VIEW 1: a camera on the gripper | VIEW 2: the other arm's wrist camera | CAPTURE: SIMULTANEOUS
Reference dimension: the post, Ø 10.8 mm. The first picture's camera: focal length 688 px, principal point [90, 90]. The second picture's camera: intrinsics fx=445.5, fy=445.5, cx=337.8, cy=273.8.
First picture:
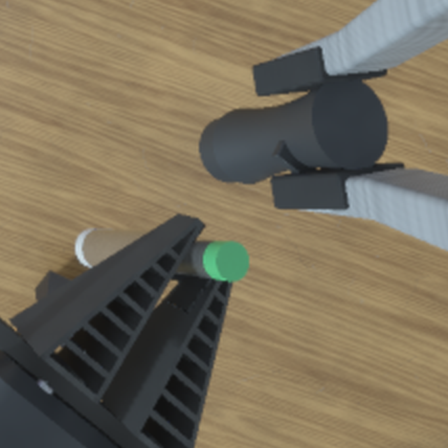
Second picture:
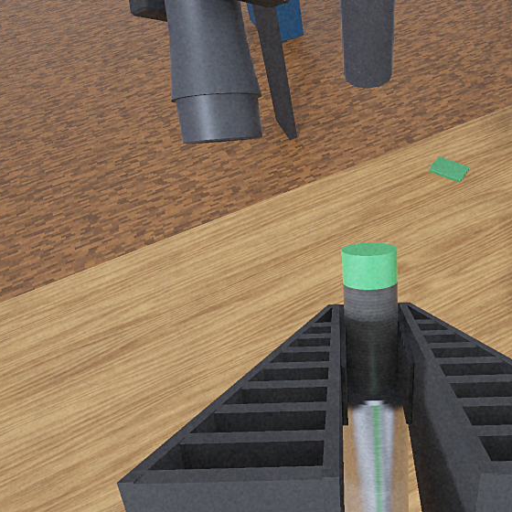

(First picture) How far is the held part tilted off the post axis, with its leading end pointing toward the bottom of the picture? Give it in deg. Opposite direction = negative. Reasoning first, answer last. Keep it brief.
Leading end at [227, 150]
30 mm back along its center line: [305, 132]
If it were straight, that would be at [308, 136]
The difference has a component of 4.2 px toward the top of the picture
At about 4.83 px/mm, that's 4.2 / 4.83 = 0.9 mm
Its back end leans asin(0.9 / 30) = 2° that way, so its leading end points toward the bottom of the picture
So: 2

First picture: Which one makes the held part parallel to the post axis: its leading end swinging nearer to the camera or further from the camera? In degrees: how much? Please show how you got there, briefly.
Leading end at [227, 150]
30 mm back along its center line: [305, 132]
If it were straight, that would be at [308, 136]
The difference has a component of 2.6 px nearer to the camera
At about 3.9 px/mm, that's 2.6 / 3.9 = 0.7 mm
Its back end leans asin(0.7 / 30) = 1° that way, so its leading end points further from the camera
So: 1° nearer

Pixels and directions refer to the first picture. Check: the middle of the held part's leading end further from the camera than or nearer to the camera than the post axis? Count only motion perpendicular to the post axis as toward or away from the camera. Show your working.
The first picture: leading end at [227, 150], post at [232, 261]
The second picture: leading end at [223, 141], post at [369, 248]
Let g be the gap along the axis, d the offset away from the first picture's camera, and s the offset downward in the first picture
s ≈ -28.5 mm
In the first picture it looks -2.6 mm out along the axis: 0.56 g + 0.82 d + 0.11 s = -2.6
In the second picture it looks 23.3 mm out along the axis: 0.97 g + 0.17 d - 0.17 s = 23.3
Solving: g = 21.5 mm, d = -14.0 mm
So: Nearer

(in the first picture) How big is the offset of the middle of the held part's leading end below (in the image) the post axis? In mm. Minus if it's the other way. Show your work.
Leading end at [227, 150], post at [232, 261]
Gap along the axis ≈ 21.3 mm
Pushed straight on, it lands at [183, 157]
Its miss has a component of 105.4 px toward the top of the picture
Scale that way ≈ 3.7 px/mm
Offset = 105.4 / 3.7 = 28.5 mm
So: -28.5
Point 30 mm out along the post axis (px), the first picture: [305, 268]
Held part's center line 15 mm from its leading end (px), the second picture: [212, 62]
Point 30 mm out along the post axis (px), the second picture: [365, 81]
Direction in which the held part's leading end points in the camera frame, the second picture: [0.08, 0.96, 0.28]
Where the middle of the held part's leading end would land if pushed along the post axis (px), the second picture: [235, 240]

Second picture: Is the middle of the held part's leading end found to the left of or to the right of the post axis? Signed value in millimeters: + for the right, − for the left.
-27.6

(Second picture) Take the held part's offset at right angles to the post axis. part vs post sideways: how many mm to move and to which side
27.6 mm, right
